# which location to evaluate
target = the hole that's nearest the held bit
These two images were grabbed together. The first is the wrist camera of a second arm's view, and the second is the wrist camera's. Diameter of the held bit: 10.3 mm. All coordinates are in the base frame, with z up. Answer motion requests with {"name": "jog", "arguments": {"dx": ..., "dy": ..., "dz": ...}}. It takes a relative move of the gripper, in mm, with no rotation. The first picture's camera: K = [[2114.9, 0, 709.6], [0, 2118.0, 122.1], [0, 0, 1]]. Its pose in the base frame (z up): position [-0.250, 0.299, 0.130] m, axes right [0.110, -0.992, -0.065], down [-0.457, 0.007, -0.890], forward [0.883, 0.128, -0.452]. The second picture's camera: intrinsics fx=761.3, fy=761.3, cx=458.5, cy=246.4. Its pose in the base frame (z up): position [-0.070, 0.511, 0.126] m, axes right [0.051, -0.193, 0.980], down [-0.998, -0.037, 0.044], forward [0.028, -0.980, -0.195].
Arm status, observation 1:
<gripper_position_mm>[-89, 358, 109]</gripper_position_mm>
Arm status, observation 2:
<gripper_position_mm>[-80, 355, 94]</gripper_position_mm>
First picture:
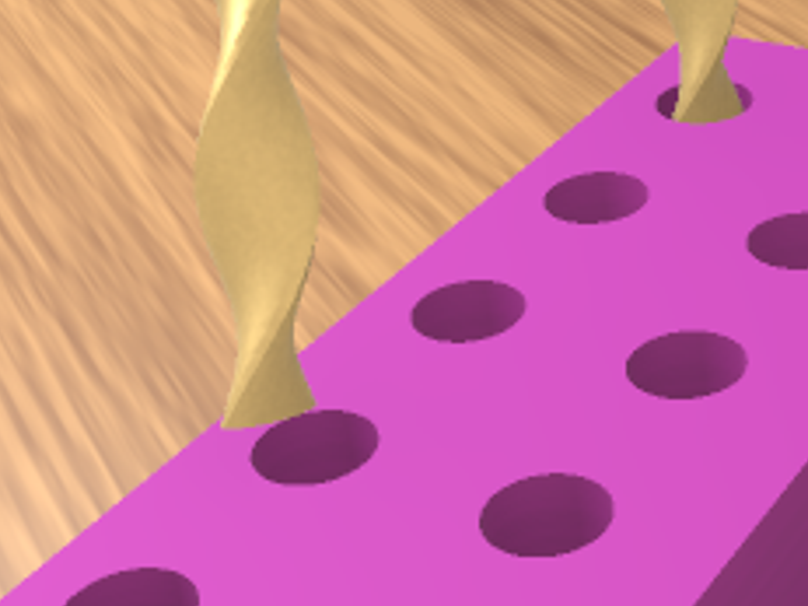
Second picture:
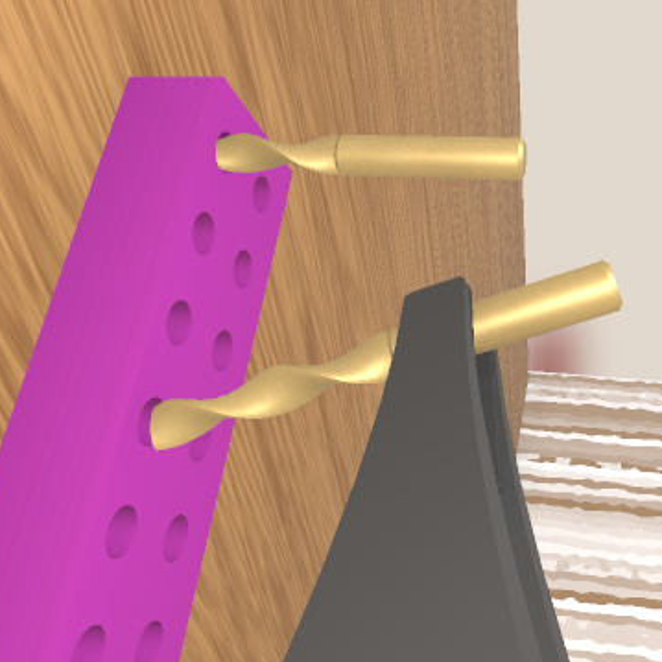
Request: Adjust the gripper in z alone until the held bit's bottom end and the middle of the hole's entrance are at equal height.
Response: {"name": "jog", "arguments": {"dx": 0, "dy": 0, "dz": -3}}
